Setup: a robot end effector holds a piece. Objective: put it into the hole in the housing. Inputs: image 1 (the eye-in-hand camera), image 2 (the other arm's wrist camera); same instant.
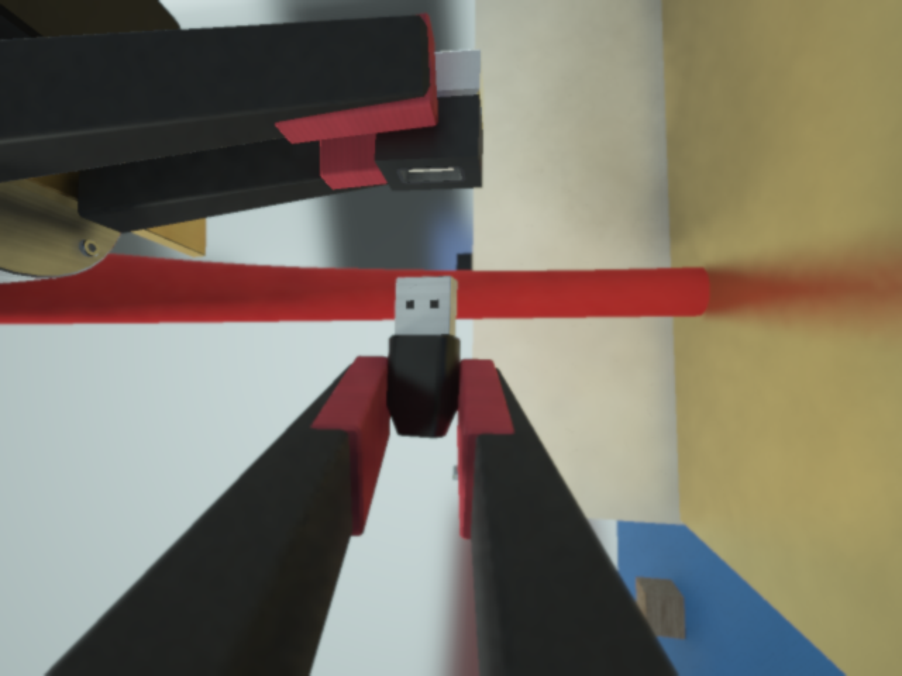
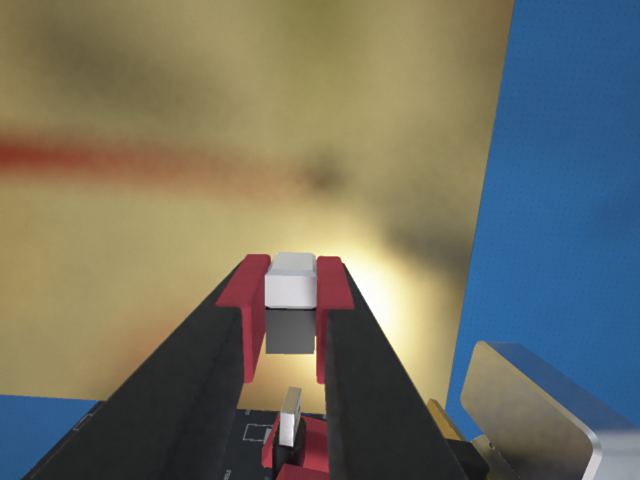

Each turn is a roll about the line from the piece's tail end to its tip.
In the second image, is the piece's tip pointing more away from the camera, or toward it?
Toward

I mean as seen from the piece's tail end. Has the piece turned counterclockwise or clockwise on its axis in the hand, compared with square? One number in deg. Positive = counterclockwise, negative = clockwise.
17

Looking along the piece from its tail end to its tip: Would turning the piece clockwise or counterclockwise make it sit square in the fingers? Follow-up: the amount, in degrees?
Clockwise, 17°
